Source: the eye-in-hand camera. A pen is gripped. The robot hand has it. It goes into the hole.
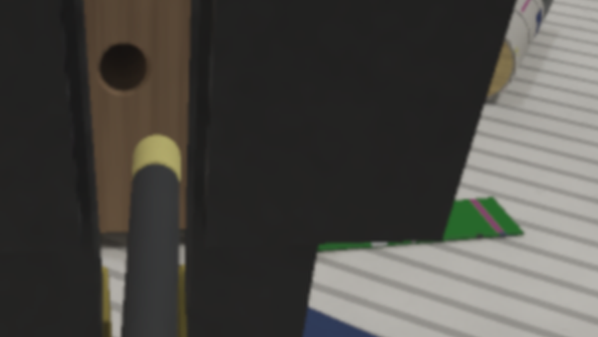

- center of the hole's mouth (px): (123, 68)
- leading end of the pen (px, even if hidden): (156, 155)
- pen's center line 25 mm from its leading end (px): (154, 222)
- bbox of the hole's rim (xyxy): [99, 44, 147, 92]
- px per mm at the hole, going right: 4.8
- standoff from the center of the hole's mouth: 42.2 mm
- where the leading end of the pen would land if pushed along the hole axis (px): (137, 71)
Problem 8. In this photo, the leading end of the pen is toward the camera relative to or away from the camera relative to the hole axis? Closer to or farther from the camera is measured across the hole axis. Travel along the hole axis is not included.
away
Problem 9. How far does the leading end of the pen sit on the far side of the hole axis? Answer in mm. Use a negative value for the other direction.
1.4
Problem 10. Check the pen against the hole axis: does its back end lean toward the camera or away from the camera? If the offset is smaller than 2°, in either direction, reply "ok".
ok
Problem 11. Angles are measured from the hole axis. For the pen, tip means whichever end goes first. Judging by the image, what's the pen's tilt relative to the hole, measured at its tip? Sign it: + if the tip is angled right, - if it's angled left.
7°
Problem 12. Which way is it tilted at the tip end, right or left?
right
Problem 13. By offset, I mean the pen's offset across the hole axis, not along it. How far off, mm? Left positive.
-2.7 mm
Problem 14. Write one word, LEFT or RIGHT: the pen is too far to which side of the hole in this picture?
RIGHT
